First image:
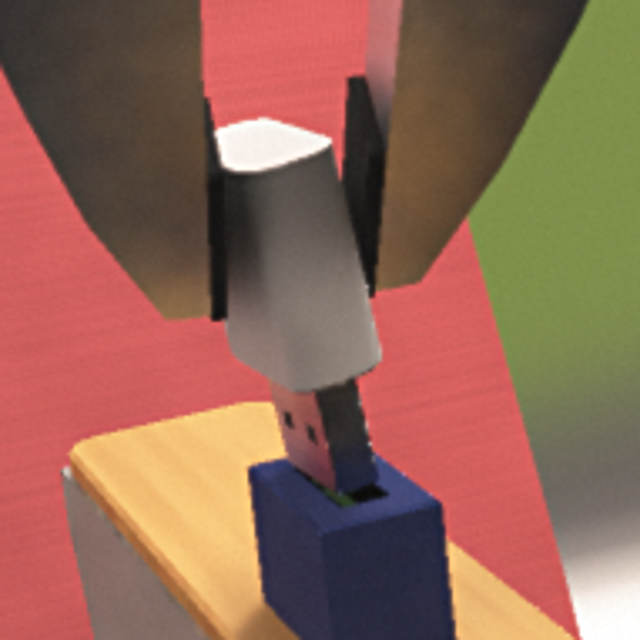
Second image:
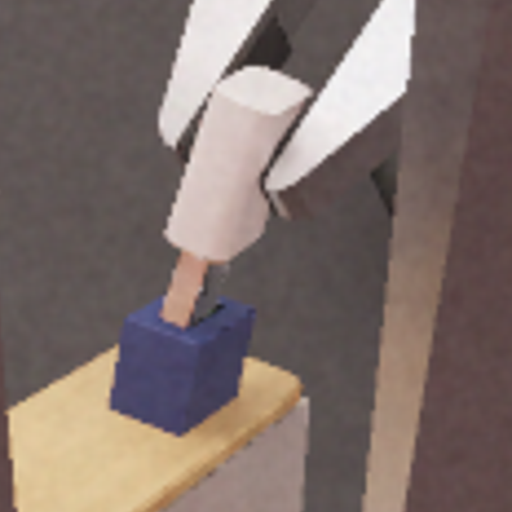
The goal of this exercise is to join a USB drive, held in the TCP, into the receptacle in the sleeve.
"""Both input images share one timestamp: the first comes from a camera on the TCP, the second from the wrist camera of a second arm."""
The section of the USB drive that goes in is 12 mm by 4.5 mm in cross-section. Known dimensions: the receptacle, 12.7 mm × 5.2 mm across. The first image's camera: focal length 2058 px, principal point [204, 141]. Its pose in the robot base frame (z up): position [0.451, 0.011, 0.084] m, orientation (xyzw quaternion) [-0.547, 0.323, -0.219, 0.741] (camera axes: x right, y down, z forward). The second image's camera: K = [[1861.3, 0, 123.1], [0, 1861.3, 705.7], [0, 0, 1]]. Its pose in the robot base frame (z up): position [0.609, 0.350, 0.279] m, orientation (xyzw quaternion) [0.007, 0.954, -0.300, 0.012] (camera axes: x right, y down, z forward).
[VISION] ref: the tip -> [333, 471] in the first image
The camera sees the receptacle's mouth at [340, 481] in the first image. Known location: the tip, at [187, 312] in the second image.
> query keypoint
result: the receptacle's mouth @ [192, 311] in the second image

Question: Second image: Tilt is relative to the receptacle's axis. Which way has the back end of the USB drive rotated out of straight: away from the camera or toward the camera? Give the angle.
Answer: Toward the camera, 2°
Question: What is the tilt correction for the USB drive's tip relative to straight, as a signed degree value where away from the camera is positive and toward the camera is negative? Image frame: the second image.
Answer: -2°
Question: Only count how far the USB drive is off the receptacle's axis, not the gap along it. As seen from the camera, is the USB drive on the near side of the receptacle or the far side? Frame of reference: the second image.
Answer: near
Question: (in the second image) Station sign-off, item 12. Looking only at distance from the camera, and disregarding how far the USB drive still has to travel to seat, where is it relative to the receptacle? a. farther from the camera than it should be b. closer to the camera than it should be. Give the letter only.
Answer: b
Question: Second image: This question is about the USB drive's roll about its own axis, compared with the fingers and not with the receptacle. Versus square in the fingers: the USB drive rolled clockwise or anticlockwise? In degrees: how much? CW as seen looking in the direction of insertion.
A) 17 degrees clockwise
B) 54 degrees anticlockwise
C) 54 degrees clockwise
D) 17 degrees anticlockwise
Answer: D
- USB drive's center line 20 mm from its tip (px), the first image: [287, 282]
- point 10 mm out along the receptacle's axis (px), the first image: [329, 383]
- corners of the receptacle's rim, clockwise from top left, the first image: [292, 467], [340, 455], [391, 495], [340, 508]
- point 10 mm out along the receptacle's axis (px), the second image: [205, 246]
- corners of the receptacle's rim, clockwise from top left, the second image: [157, 317], [195, 294], [226, 306], [189, 329]
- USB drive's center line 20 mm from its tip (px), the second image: [230, 185]
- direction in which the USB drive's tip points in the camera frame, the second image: [-0.28, 0.76, 0.58]
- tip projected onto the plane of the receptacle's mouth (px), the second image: [187, 315]
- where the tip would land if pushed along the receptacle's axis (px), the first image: [333, 475]
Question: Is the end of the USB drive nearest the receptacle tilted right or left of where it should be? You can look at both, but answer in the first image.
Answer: right
